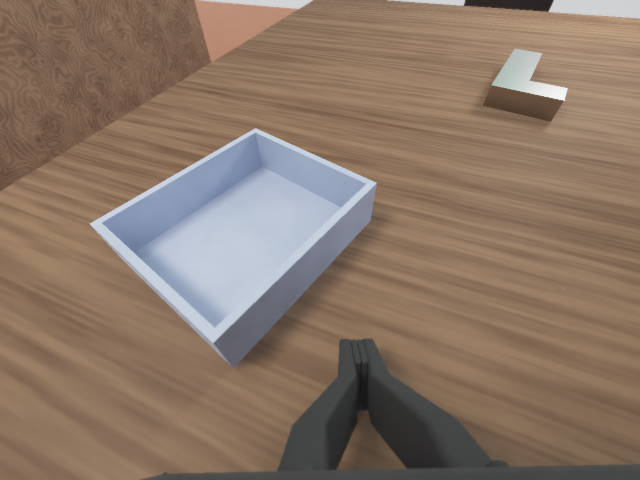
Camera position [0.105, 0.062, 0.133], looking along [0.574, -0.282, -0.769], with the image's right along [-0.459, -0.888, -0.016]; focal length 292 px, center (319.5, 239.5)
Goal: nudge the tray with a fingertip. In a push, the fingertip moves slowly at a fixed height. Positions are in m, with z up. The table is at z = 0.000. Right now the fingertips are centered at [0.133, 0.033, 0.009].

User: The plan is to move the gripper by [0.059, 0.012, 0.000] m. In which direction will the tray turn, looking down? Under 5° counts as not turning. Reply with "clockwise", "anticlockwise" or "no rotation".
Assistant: no rotation

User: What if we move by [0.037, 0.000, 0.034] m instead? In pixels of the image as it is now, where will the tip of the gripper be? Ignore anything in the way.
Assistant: [312, 246]

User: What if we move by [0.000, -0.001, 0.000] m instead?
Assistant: [358, 360]
